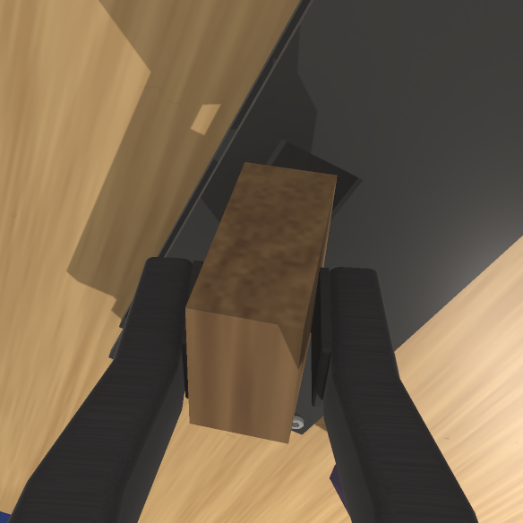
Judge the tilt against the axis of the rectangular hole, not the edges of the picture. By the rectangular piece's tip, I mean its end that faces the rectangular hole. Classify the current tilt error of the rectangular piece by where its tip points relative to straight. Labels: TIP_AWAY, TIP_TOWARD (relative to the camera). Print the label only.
TIP_AWAY

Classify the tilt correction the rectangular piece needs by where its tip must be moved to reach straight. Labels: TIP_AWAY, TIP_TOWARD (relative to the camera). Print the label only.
TIP_TOWARD

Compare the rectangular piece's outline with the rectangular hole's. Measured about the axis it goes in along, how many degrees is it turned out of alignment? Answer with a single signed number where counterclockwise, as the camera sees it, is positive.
+25 degrees

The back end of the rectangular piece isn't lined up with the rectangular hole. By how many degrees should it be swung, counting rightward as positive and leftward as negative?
+5°
